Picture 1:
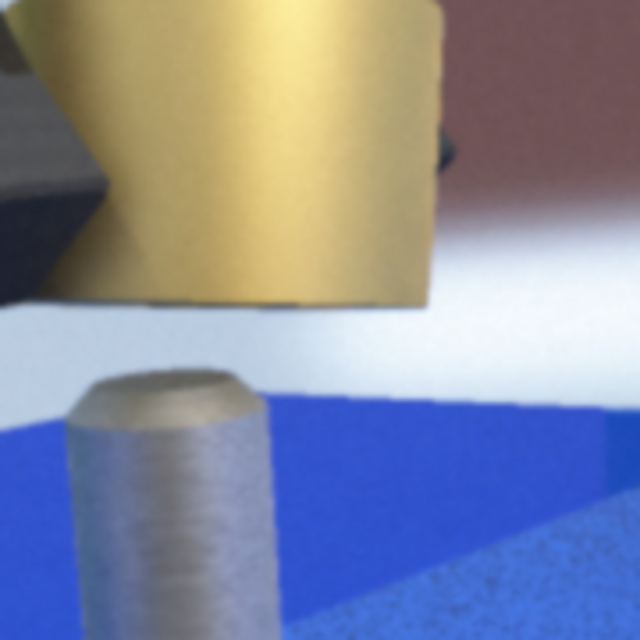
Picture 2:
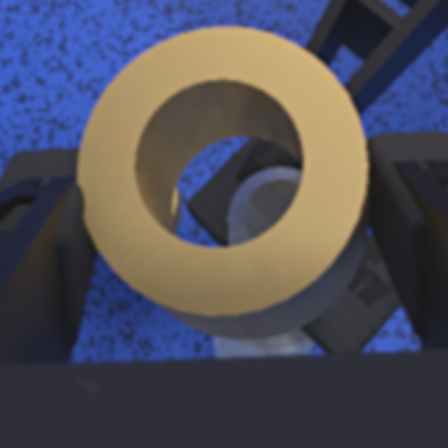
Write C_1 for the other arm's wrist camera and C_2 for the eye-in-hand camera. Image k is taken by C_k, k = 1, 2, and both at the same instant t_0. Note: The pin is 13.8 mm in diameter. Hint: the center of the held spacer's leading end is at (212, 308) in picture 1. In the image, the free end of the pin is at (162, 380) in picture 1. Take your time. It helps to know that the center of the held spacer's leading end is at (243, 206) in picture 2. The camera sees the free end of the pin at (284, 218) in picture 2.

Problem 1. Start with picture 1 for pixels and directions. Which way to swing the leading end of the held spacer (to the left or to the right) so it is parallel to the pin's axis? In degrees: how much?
5 deg right

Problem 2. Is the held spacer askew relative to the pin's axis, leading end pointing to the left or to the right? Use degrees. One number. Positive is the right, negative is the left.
-5

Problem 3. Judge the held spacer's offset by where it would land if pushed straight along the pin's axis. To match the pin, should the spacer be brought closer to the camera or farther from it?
Closer

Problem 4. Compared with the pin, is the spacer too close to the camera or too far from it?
Too far

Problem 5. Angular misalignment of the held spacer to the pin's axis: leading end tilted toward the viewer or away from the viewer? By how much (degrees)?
6 deg toward
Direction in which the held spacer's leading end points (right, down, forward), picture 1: [-0.02, 0.99, 0.11]
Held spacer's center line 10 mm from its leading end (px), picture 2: (231, 184)
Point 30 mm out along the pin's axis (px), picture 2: (300, 140)
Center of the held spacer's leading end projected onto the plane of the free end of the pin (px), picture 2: (243, 215)
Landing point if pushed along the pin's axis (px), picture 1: (216, 368)
